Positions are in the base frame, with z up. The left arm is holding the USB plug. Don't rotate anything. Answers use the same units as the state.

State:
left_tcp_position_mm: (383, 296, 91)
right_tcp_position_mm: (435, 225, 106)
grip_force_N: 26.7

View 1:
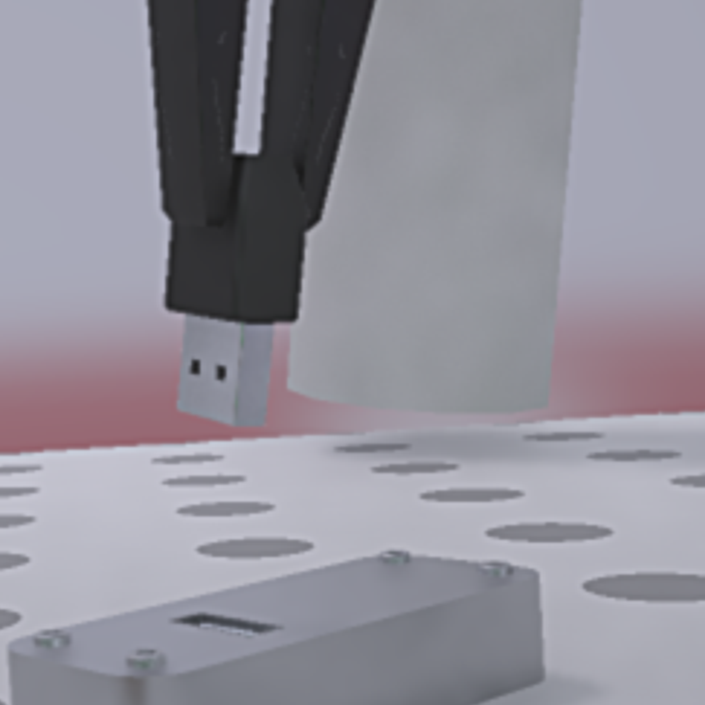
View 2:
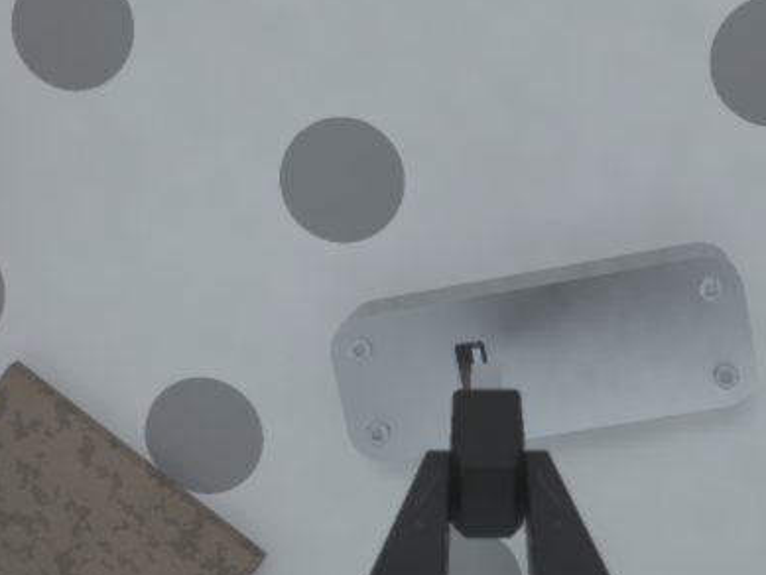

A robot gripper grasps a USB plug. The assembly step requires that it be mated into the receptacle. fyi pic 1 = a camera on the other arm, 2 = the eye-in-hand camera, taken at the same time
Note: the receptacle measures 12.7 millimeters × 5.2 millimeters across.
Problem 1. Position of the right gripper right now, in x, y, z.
(435, 225, 106)

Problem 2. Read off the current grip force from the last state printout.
26.7 N

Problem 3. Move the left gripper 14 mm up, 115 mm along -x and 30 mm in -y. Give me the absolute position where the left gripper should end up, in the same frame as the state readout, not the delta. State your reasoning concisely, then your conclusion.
Now at (383, 296, 91)
Move by (-115, -30, 14)
x: 383 - 115 = 268
y: 296 - 30 = 266
z: 91 + 14 = 105
=> (268, 266, 105)
